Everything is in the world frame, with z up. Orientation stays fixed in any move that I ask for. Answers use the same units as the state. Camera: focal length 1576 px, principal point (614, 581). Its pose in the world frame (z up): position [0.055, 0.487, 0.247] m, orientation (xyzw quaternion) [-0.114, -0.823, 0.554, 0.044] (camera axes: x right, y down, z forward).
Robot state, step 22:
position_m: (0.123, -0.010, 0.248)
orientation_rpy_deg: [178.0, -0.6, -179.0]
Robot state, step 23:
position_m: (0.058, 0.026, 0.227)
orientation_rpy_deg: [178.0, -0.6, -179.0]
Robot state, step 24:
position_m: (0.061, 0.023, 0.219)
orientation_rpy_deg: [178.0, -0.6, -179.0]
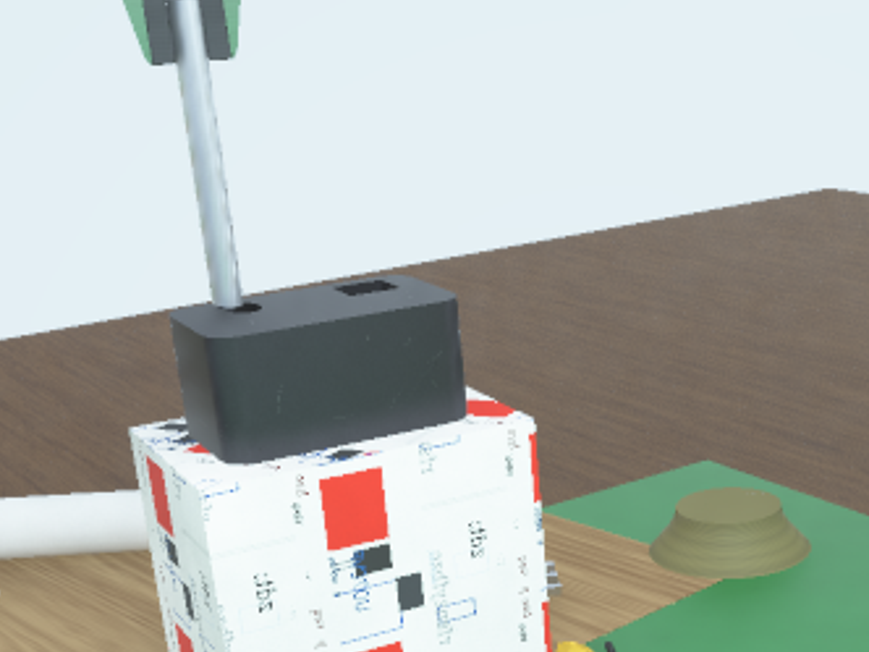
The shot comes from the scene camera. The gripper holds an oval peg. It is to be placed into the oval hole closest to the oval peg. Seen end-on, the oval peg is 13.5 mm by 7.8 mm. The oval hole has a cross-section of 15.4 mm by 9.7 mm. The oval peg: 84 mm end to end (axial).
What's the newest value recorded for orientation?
[178.0, -0.6, -179.0]
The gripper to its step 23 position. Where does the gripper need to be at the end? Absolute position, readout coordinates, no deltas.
(0.058, 0.026, 0.227)
